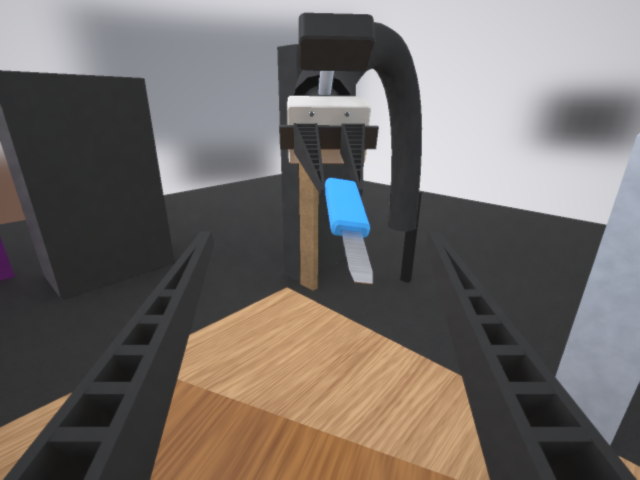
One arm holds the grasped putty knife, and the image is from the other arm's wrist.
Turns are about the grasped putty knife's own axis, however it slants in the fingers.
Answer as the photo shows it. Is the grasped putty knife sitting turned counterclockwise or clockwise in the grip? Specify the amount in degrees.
9° clockwise
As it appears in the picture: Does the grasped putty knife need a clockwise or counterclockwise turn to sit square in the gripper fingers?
counterclockwise
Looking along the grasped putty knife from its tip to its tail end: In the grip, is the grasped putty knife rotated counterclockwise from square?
no
